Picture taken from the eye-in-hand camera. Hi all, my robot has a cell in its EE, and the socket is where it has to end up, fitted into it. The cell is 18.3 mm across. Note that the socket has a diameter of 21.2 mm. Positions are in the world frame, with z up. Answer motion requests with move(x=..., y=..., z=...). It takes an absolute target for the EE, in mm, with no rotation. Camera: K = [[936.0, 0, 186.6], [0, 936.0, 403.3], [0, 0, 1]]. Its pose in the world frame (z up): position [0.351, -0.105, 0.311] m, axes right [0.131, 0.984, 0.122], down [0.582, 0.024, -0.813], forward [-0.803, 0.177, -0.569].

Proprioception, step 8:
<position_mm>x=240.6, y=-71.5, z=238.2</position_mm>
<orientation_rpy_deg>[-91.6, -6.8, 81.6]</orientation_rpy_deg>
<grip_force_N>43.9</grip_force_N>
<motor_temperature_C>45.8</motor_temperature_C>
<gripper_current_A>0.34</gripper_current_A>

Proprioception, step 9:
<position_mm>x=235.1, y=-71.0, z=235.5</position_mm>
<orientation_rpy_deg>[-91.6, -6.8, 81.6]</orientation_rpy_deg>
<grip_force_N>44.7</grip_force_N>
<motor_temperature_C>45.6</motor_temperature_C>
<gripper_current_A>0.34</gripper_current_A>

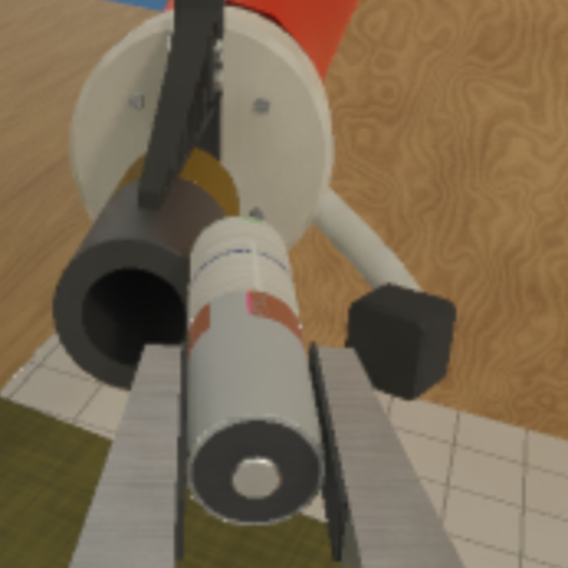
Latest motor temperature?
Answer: 45.6 C
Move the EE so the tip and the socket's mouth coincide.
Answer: move(x=230.7, y=-89.0, z=219.8)
